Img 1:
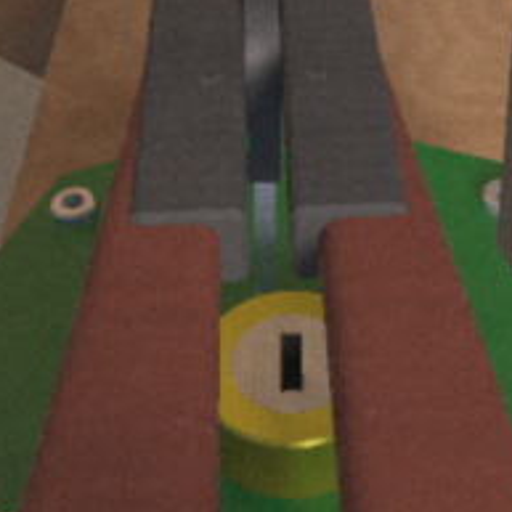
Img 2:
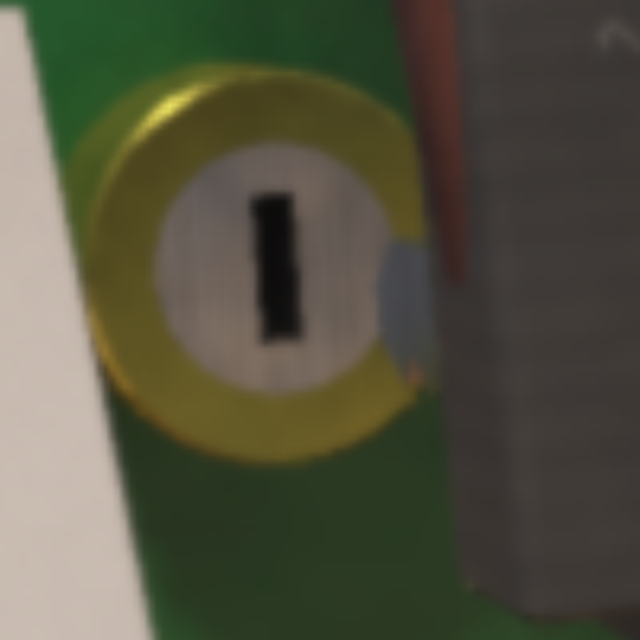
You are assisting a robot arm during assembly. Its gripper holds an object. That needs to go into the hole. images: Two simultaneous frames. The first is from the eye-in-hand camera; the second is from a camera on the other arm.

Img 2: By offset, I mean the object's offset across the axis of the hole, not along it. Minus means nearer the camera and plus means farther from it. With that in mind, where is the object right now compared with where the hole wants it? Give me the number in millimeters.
+3 mm

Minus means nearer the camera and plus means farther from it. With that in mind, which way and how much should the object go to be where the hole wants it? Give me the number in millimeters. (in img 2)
-3 mm

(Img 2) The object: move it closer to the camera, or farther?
Closer
